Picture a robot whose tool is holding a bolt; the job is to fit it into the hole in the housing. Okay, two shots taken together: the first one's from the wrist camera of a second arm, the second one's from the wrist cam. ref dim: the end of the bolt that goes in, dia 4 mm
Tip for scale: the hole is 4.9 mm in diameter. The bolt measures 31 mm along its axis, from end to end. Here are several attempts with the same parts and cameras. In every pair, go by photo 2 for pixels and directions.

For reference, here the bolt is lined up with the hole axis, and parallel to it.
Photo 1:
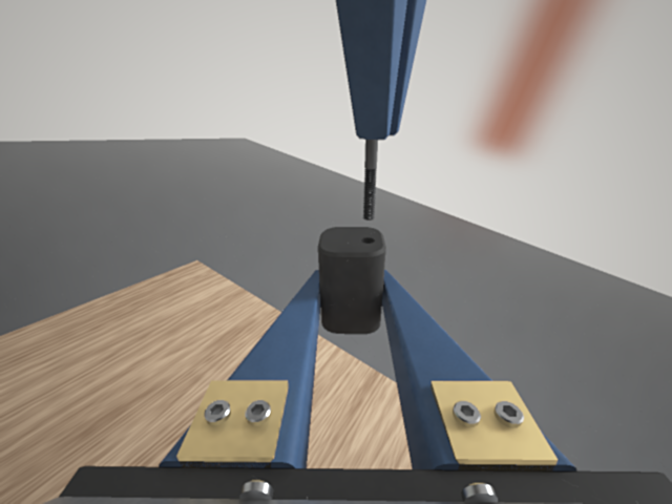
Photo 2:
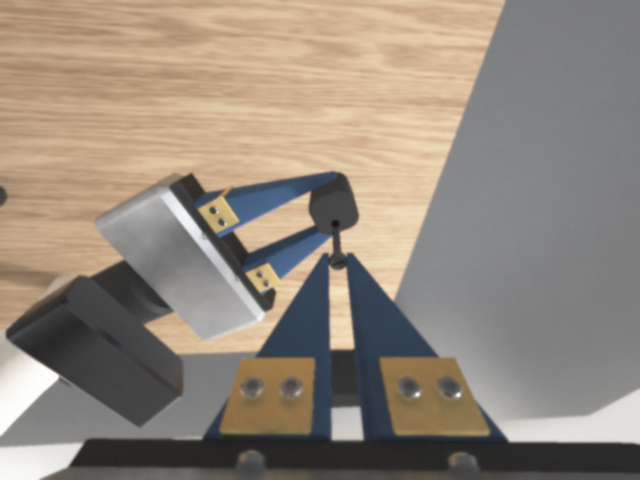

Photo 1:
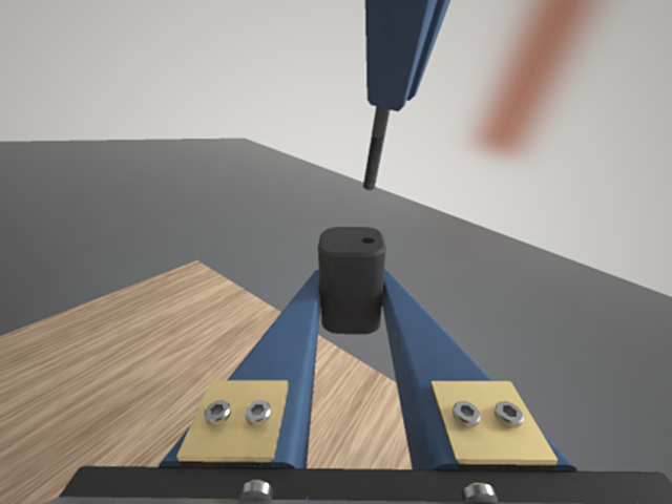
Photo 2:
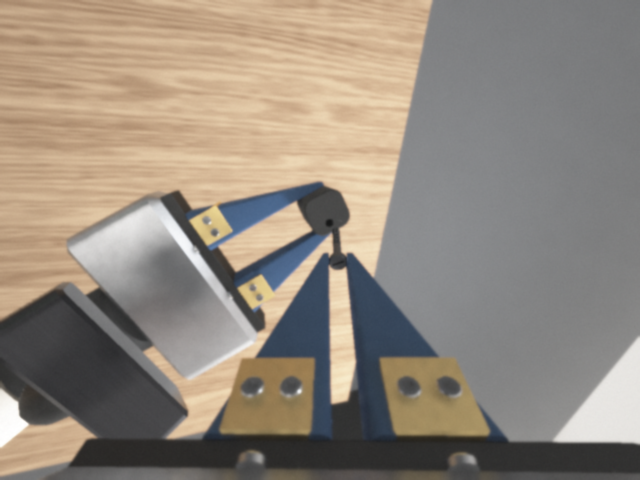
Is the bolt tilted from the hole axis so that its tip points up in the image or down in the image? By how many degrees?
13° up
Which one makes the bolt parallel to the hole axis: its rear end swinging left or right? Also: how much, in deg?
12° right
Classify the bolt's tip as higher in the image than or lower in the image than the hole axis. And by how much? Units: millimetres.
0 mm
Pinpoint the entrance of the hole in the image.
[329, 223]

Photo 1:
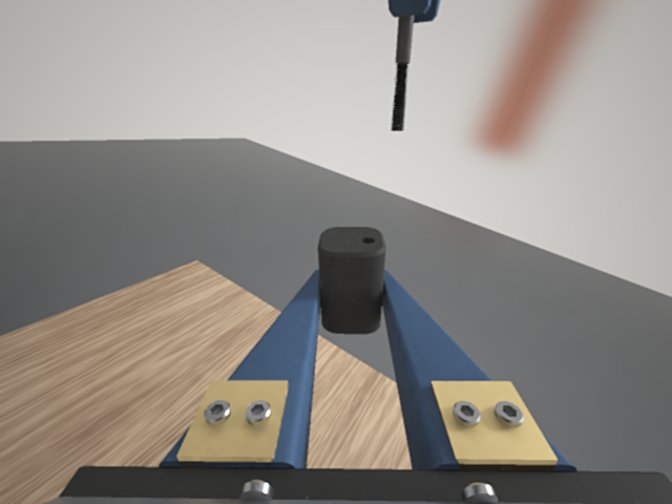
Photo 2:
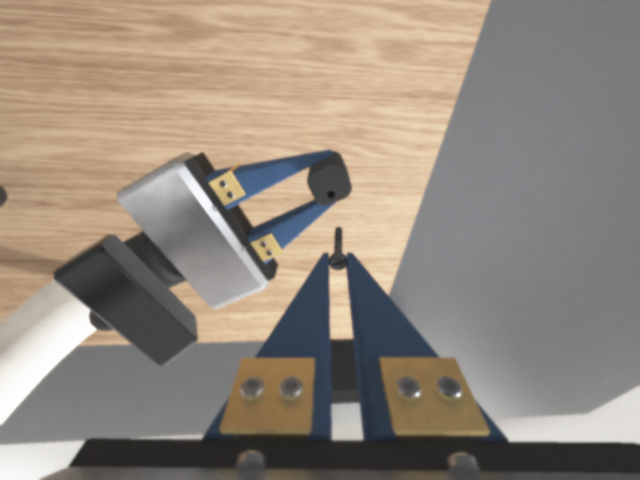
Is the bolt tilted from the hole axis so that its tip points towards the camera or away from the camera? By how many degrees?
1° towards
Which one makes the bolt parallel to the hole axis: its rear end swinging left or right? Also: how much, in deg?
3° right
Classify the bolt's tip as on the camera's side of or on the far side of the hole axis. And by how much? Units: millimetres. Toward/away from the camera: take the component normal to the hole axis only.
7 mm to the far side
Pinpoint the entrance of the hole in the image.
[331, 194]
